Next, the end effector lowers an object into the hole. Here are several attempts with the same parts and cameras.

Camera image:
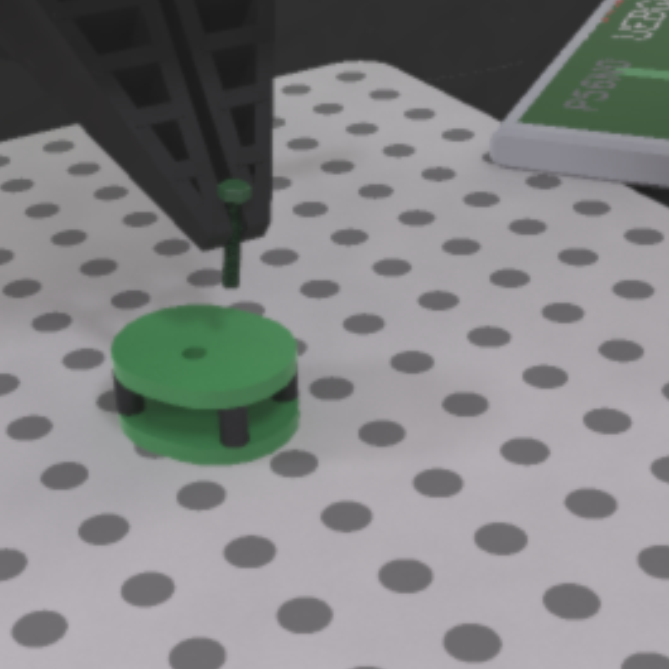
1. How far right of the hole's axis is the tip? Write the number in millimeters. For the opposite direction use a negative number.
7
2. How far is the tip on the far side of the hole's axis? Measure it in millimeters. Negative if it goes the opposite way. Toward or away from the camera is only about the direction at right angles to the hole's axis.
3
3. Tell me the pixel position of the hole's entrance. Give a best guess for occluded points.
(194, 353)
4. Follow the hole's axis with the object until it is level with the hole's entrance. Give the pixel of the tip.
(234, 342)
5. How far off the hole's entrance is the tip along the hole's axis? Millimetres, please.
11 mm

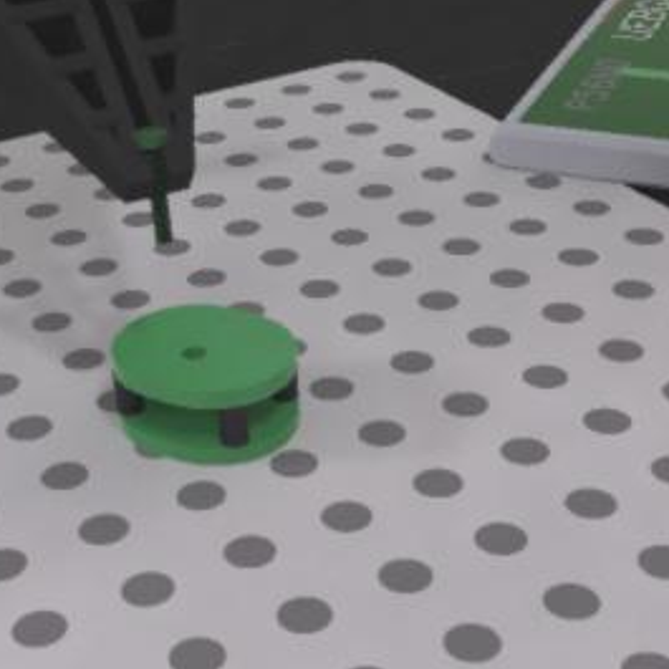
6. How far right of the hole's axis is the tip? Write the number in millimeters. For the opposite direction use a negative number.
-3
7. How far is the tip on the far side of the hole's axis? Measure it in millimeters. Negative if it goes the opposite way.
-1
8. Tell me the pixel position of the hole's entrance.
(194, 353)
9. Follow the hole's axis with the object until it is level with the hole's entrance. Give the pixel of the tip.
(175, 358)
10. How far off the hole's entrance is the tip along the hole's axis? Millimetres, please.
22 mm

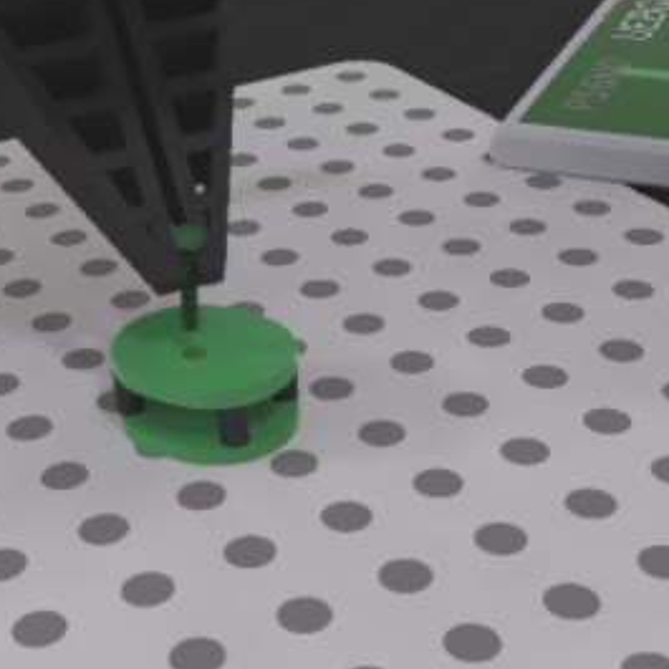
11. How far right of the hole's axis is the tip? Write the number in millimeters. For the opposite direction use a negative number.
0
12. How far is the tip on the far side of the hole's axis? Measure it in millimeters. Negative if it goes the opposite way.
1
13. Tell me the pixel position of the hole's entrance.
(194, 353)
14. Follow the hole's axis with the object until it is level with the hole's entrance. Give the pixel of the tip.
(191, 350)
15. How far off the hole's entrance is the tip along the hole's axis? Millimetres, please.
4 mm

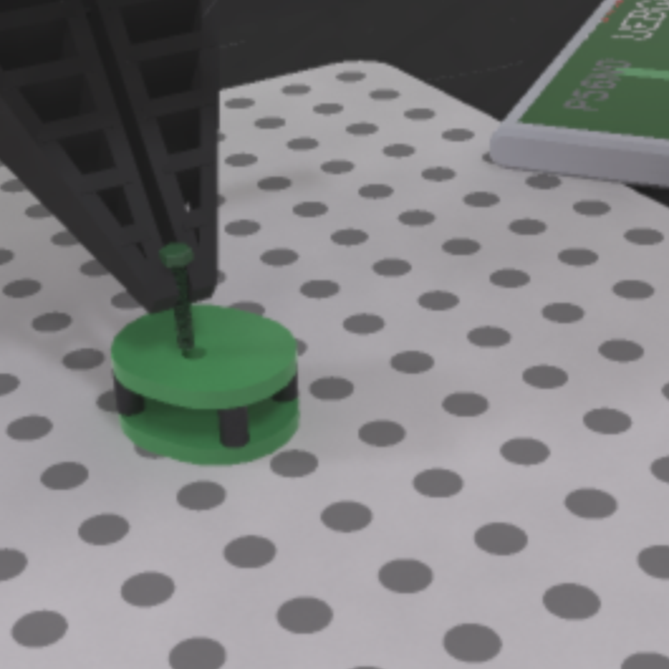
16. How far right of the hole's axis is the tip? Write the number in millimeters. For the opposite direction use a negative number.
-1
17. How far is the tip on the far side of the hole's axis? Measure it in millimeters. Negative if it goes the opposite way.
0
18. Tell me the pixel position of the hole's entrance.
(194, 353)
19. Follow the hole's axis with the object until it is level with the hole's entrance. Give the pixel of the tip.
(187, 354)
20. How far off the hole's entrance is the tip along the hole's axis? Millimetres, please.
1 mm

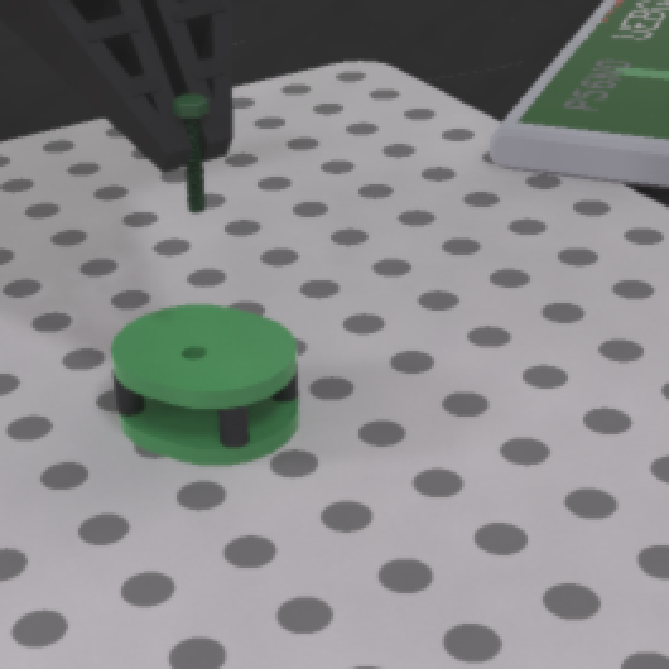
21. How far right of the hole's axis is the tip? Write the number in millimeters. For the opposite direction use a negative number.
2
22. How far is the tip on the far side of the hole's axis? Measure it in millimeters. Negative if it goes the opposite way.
-1
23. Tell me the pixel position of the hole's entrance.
(194, 353)
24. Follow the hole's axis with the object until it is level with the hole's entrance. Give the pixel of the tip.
(209, 355)
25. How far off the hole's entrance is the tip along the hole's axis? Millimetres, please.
27 mm

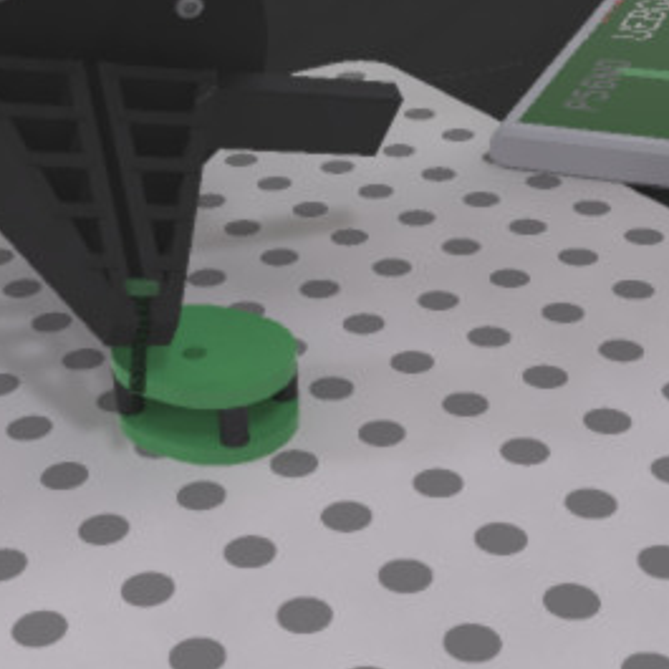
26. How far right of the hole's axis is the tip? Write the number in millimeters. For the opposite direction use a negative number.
-10
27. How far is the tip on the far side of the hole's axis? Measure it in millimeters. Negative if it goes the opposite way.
-12
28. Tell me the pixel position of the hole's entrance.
(194, 353)
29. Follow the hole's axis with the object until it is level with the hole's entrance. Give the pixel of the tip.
(137, 396)
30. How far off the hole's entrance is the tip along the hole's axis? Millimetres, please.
1 mm

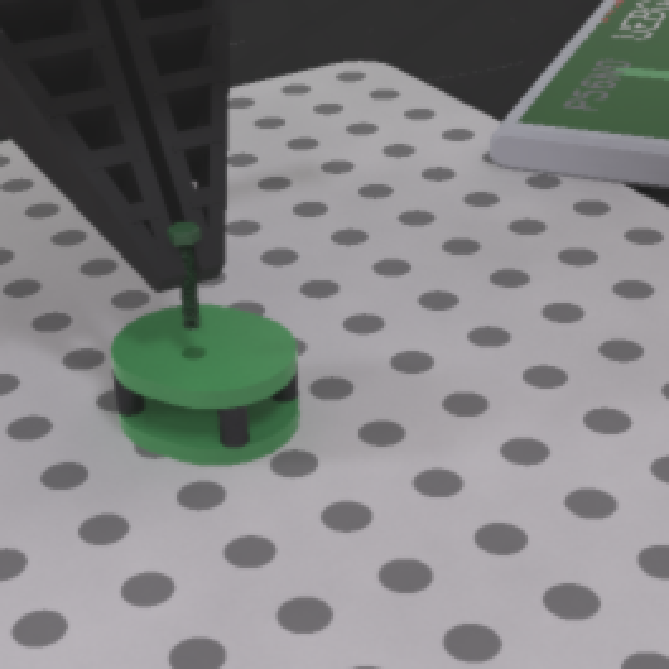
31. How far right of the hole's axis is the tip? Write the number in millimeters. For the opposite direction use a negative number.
0
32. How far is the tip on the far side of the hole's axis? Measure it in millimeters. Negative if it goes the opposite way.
0
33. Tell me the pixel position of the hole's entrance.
(194, 353)
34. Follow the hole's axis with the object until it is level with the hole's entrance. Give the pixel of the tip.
(194, 353)
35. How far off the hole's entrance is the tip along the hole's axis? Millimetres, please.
5 mm

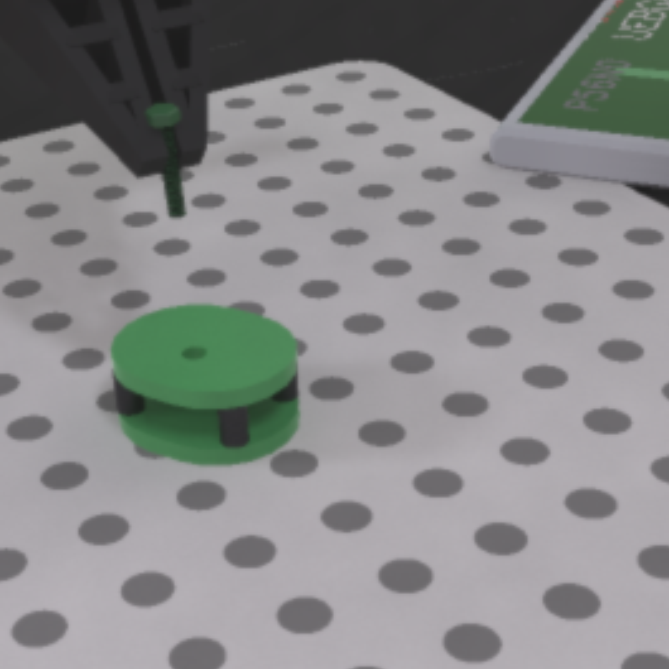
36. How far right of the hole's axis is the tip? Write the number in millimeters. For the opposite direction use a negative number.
-1
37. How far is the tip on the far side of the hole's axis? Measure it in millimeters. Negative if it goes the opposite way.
2
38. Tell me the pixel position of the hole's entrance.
(194, 353)
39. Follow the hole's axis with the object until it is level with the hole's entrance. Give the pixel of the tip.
(189, 347)
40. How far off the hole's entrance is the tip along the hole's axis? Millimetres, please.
24 mm
